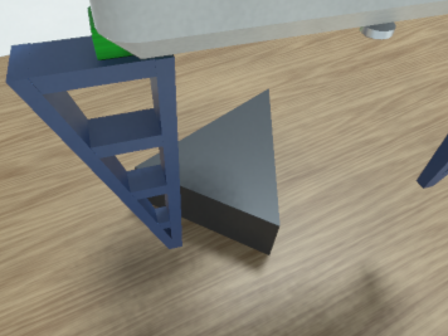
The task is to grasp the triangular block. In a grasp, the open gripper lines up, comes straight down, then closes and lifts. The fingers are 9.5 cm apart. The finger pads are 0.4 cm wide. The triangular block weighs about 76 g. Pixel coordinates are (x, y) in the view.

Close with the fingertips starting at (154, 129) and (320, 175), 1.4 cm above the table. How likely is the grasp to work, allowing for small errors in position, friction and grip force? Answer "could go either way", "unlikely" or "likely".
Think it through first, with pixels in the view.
Way in: clear.
The fingers overlap it by 1.3 cm from their tips.
Width at the pads: 3.8 cm
Once gripped, the pads press on it about 20° from head-on.
Weight: about 76 g
Center of mass: (226, 169), 1.3 cm horizontally from the middle of where it's gripped
The pads can hold that.
Answer: likely
